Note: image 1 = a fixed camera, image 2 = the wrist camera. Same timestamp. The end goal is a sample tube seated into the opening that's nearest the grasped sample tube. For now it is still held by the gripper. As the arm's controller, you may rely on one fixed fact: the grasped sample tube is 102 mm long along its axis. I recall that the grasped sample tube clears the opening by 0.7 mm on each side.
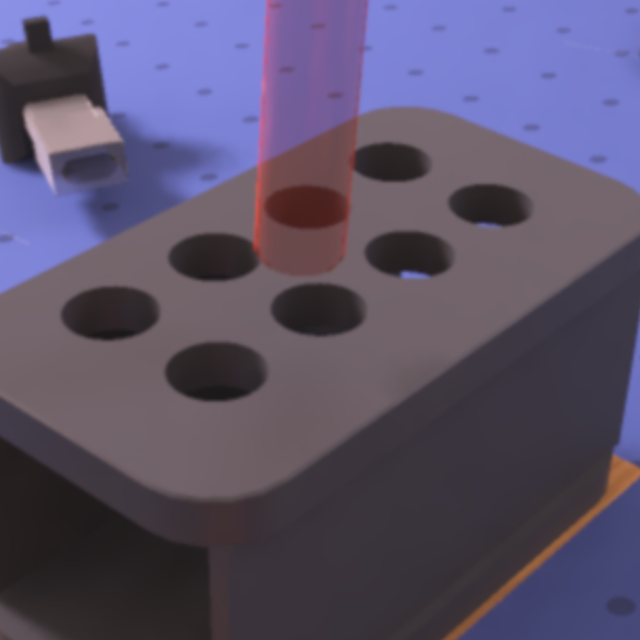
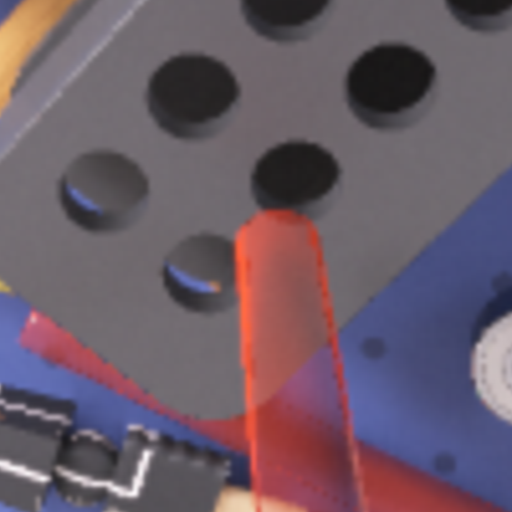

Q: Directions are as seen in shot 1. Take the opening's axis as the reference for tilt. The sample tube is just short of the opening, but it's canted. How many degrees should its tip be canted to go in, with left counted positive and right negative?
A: -3°
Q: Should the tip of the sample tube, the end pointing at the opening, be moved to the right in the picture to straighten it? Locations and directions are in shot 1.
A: Yes
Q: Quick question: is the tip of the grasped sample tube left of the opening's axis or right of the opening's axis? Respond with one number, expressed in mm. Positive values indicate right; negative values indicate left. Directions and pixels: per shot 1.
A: -2.7
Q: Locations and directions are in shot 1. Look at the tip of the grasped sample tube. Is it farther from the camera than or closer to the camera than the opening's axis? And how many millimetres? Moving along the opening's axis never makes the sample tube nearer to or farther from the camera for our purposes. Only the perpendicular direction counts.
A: Closer, 4.3 mm
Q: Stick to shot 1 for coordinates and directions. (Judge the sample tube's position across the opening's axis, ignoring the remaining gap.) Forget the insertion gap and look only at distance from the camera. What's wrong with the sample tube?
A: Too close to the camera.
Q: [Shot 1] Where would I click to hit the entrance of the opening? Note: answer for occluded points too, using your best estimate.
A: [319, 308]
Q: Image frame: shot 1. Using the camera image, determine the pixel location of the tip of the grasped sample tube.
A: [299, 254]
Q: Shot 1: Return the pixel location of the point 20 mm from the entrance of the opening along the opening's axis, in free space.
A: [322, 178]
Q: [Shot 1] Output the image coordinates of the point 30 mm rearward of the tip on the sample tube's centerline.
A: [314, 37]
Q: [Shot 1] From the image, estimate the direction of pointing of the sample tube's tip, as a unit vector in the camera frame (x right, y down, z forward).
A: [-0.10, 0.80, 0.59]
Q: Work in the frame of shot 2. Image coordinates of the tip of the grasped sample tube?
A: [277, 244]
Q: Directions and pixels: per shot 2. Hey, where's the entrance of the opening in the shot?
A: [297, 183]
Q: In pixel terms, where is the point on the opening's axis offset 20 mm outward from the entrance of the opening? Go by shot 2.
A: [299, 244]
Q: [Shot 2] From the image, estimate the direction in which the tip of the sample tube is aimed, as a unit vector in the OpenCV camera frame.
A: [-0.04, -0.42, 0.91]
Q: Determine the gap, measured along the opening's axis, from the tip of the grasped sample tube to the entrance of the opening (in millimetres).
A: 11.2 mm
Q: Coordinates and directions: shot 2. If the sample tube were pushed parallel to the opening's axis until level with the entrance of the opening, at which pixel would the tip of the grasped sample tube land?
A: [277, 210]
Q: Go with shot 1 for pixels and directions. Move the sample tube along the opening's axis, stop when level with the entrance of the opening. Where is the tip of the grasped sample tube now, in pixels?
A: [298, 326]
